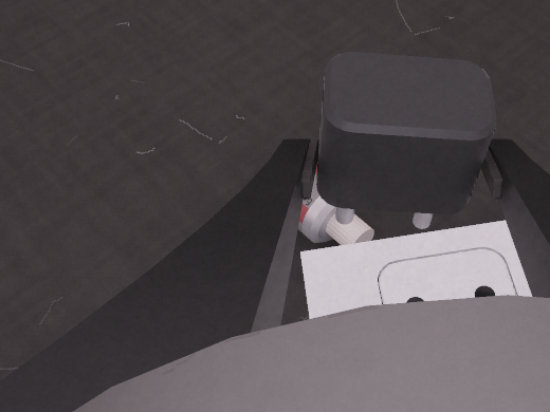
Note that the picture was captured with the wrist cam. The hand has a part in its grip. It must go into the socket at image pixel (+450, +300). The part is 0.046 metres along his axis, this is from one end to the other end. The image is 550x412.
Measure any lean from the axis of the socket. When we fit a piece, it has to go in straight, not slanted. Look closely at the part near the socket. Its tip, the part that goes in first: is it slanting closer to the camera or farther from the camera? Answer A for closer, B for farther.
A

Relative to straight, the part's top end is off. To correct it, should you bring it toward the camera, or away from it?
toward

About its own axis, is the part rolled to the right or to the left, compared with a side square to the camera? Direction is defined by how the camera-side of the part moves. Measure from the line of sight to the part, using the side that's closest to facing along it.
Right
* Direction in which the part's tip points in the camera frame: [-0.10, 0.63, 0.77]

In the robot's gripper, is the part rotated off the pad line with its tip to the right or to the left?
Left

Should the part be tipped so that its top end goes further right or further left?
left

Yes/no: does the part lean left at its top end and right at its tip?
no
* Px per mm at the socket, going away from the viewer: 3.4
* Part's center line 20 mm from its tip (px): x=393, y=170

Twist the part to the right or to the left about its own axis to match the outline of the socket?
Right

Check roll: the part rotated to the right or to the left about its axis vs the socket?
Left

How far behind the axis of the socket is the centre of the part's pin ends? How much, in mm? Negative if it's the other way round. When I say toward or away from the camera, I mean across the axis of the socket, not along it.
5.4

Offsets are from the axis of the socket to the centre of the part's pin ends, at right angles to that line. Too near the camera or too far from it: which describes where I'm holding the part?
Too far from it.
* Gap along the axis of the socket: 27.0 mm
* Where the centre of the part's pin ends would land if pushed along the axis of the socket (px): x=381, y=274

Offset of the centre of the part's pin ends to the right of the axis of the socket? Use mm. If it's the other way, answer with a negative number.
-19.3

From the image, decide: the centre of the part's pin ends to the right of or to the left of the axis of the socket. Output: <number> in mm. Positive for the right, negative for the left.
-19.3
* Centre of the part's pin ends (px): x=382, y=220
